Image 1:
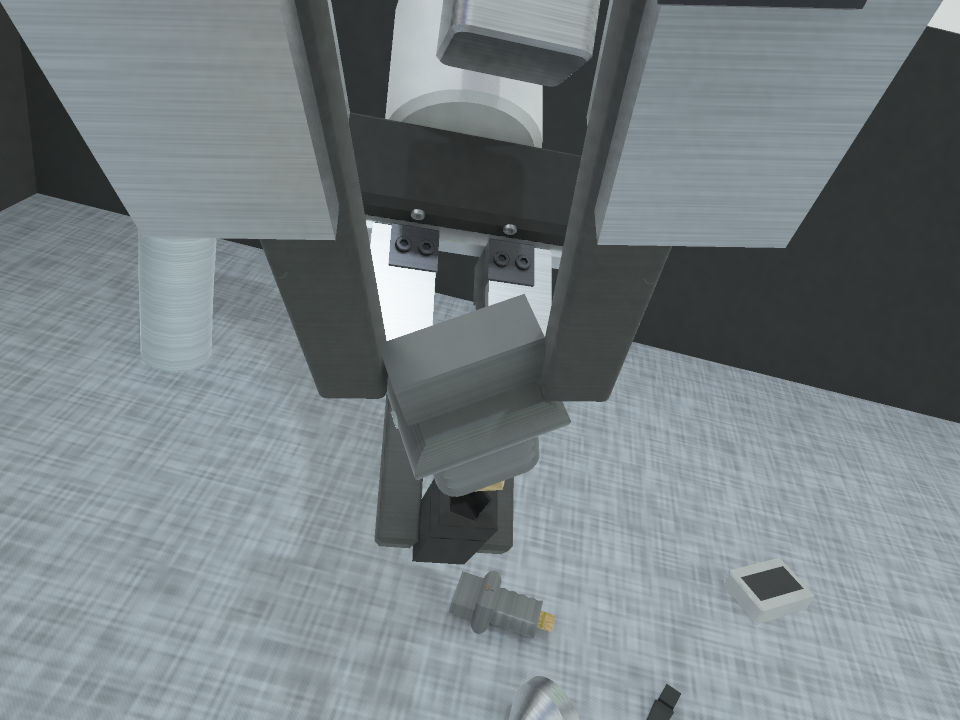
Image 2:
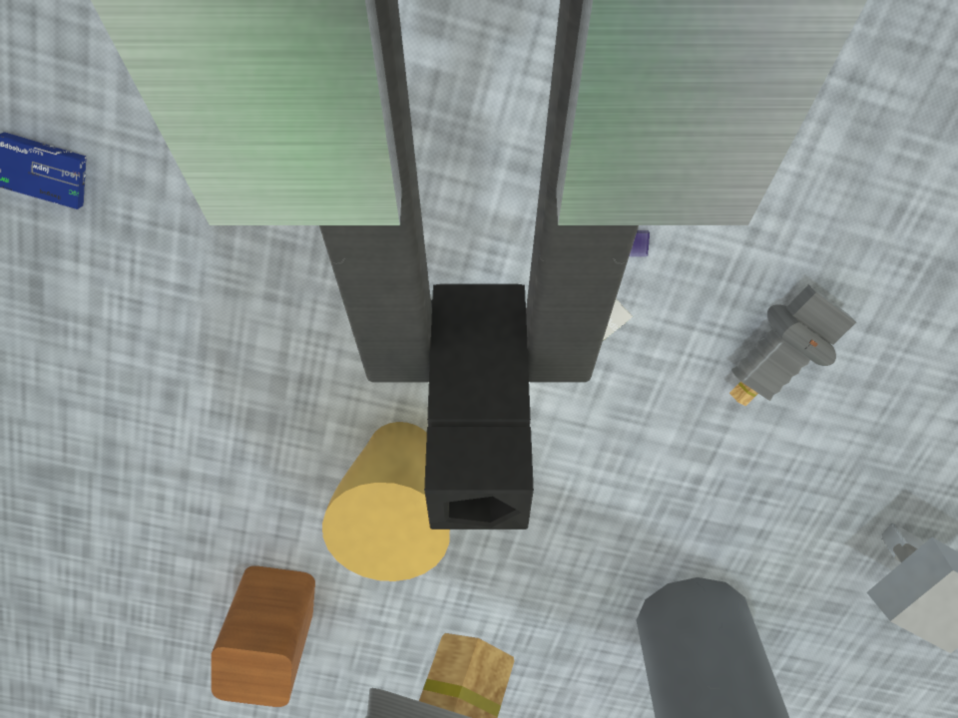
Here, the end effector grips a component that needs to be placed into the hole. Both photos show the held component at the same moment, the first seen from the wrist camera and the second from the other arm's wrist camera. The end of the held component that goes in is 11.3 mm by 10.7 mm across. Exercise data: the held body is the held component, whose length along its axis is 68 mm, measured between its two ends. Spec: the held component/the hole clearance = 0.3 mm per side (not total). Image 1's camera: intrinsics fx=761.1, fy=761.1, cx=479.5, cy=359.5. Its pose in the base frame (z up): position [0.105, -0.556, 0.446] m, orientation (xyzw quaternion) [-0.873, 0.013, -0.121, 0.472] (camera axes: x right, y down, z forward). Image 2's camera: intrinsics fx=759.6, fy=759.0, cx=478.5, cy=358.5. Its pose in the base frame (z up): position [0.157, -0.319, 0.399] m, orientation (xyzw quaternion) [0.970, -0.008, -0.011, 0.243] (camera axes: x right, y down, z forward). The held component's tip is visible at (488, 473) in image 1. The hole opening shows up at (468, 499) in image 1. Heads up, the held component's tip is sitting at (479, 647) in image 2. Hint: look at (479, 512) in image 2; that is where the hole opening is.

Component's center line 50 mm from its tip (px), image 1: (470, 386)
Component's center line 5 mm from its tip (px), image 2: (468, 681)
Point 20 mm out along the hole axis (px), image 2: (479, 637)
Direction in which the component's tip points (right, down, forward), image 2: [0.32, -0.79, 0.53]
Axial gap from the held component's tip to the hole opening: 21.4 mm
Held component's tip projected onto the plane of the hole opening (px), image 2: (479, 512)
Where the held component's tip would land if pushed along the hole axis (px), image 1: (468, 499)

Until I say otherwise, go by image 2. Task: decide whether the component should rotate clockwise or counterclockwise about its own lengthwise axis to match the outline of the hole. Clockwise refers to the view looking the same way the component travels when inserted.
Clockwise

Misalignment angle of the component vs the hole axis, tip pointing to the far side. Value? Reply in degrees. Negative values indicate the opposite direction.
0

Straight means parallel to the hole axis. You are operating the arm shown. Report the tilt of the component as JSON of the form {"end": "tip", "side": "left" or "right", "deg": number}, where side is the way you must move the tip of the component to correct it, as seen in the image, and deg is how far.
{"end": "tip", "side": "left", "deg": 19}

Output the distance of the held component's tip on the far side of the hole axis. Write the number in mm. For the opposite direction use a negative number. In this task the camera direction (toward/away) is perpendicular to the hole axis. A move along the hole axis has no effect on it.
0.0

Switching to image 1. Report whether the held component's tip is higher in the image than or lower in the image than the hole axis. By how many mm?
0.0 mm
